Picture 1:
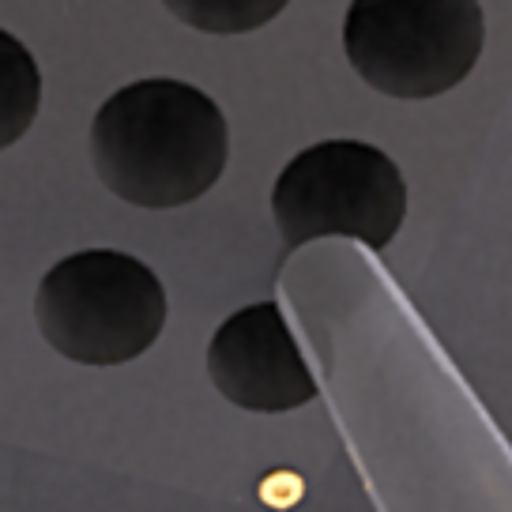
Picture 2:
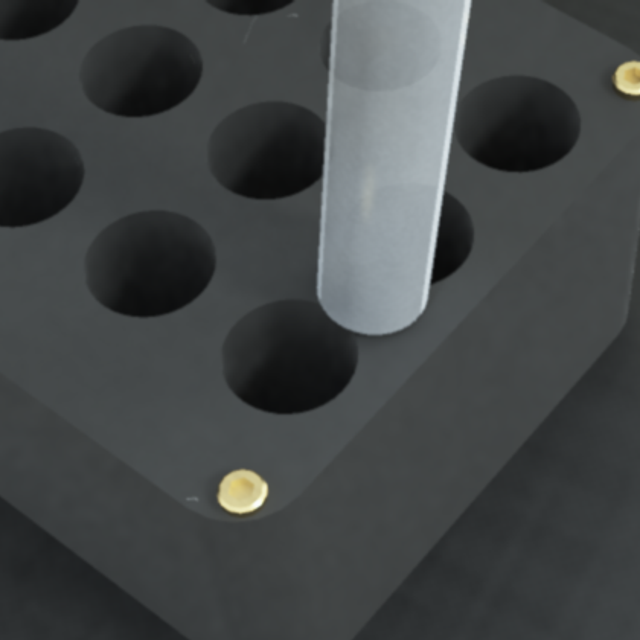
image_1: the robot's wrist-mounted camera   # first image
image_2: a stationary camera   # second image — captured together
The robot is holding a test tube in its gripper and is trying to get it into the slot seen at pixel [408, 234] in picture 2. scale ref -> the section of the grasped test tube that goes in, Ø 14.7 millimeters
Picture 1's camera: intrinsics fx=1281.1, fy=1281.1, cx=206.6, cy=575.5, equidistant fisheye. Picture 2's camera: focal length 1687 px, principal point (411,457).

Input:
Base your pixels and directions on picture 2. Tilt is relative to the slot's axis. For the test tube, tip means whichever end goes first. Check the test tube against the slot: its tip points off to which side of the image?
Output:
Left
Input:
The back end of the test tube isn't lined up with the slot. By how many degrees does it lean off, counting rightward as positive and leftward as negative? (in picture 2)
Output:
+6.4°
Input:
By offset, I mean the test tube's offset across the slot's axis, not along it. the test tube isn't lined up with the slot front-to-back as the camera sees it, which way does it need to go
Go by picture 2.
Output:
back, away from the camera
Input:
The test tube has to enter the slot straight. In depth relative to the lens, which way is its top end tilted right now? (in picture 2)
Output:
Away from the lens
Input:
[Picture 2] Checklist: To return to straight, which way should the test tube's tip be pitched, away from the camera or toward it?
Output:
The tip should be pitched 1.8° away from the camera.
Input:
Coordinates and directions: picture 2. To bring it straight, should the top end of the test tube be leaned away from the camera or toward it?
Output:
Lean it 1.8 degrees toward the camera.
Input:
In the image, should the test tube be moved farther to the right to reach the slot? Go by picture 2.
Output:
Yes
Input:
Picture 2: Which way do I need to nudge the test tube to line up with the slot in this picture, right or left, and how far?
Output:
Right, 5.3 mm
